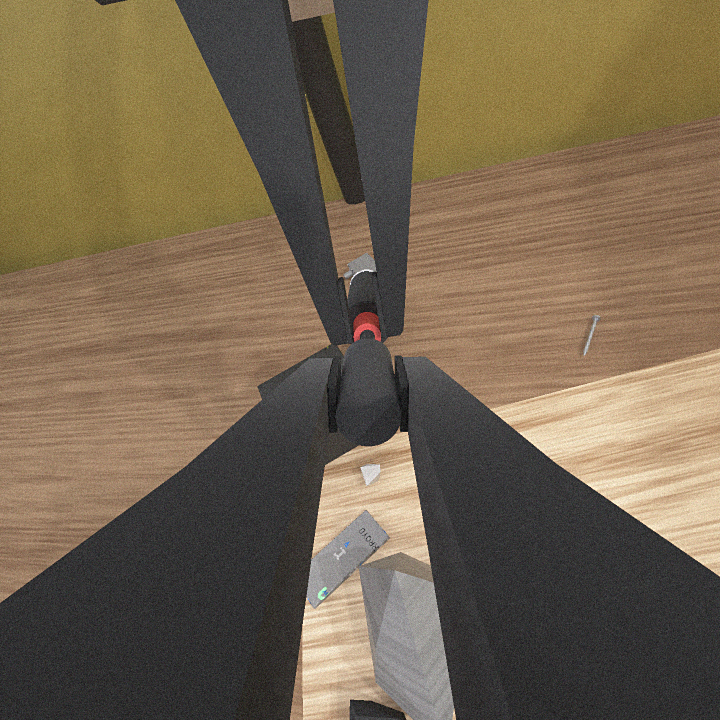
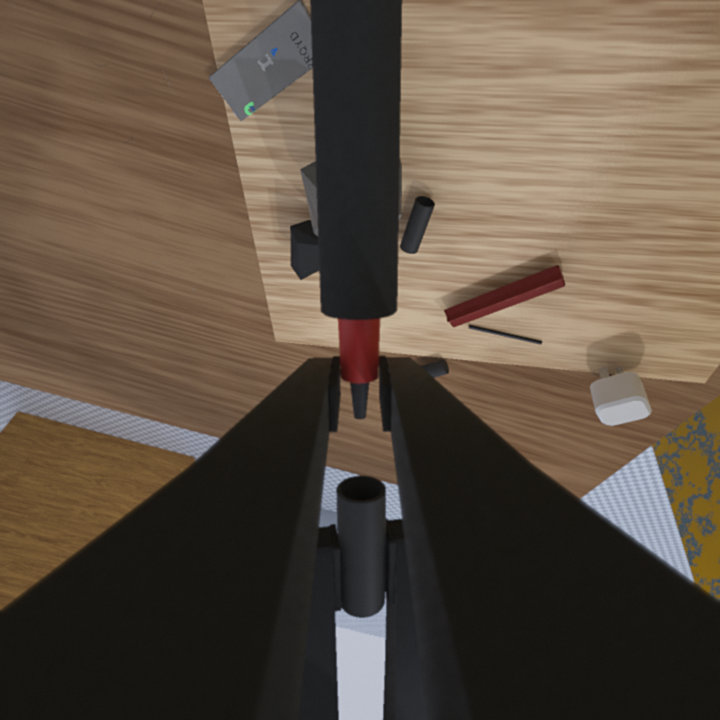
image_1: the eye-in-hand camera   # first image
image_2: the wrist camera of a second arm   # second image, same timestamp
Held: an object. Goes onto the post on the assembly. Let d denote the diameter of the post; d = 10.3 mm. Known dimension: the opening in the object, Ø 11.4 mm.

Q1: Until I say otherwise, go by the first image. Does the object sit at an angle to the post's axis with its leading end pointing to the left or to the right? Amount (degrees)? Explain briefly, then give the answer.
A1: Leading end at [367, 361]
30 mm back along its center line: [368, 404]
If it were straight, that would be at [368, 404]
The difference has a component of 0.0 px to the left
At about 4.68 px/mm, that's 0.0 / 4.68 = 0.0 mm
Its tail end leans asin(0.0 / 30) = 0° that way
Final answer: 0°

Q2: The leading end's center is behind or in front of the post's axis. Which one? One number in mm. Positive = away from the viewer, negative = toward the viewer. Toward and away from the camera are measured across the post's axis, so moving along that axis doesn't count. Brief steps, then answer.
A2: The first image: leading end at [367, 361], post at [367, 345]
The second image: leading end at [361, 488], post at [359, 417]
Let g be the gap along the axis, d the offset away from the first image's camera, and s the offset to the right in the first image
s ≈ -0.1 mm
In the first image it looks 4.2 mm out along the axis: 0.28 g + 0.96 d = 4.2
In the second image it looks 18.6 mm out along the axis: 0.91 g - 0.4 d - 0.06 s = 18.6
Solving: g = 19.8 mm, d = -1.4 mm
Final answer: -1.4
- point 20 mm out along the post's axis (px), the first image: [367, 366]
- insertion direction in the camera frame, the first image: [0.01, -0.31, 0.95]
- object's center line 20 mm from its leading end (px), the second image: [361, 551]
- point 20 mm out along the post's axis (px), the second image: [360, 486]
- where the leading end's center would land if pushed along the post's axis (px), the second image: [360, 419]
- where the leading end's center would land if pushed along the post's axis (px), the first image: [367, 341]

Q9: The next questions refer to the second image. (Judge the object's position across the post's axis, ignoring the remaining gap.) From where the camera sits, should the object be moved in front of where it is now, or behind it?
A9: behind

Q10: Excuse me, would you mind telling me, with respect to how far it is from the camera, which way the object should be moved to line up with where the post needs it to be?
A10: Farther from the camera

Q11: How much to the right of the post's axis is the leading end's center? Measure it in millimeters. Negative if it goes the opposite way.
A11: 0.2
